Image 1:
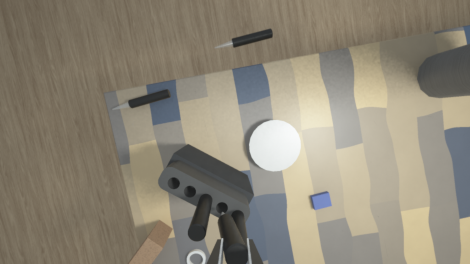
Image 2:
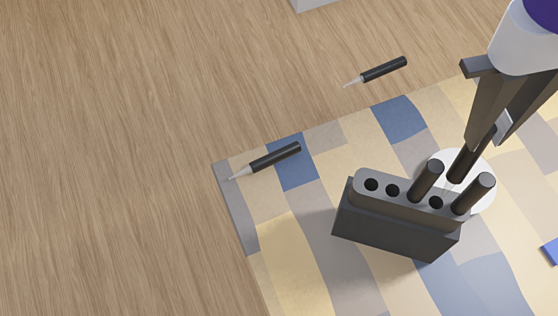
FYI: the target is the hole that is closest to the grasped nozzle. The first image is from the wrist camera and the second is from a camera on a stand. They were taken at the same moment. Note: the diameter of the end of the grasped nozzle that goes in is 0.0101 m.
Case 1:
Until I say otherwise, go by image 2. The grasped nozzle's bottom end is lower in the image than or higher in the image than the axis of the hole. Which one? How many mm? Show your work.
Tip at [441, 197], hole at [435, 202]
Gap along the axis ≈ 12.2 mm
Pushed straight in, it lands at [437, 202]
Its miss has a component of 0.2 px up in the image
Scale that way ≈ 1.03 px/mm
Offset = 0.2 / 1.03 = 0.2 mm
Answer: Higher, 0.2 mm
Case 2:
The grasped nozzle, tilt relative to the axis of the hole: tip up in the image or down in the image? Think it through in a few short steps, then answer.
Tip at [441, 197]
50 mm back along its center line: [462, 164]
If it were straight, that would be at [460, 175]
The difference has a component of 11.4 px up in the image
At about 1.14 px/mm, that's 11.4 / 1.14 = 10.0 mm
Its rear end leans asin(10.0 / 50) = 12° that way, so its tip points down in the image
Answer: Down
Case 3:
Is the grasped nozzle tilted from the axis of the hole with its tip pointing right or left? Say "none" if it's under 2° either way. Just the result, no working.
Left
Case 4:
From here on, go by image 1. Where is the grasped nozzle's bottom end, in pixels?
[222, 212]
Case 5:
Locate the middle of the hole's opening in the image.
[221, 207]
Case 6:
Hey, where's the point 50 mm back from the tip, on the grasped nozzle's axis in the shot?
[227, 228]
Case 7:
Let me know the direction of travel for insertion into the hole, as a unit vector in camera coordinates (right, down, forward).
[-0.03, -0.07, 1.00]
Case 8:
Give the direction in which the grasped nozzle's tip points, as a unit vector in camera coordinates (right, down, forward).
[-0.15, 0.11, 0.98]
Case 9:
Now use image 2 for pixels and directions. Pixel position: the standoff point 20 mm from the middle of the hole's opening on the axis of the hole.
[442, 194]
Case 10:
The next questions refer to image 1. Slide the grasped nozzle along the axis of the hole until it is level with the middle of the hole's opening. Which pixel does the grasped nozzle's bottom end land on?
[222, 207]
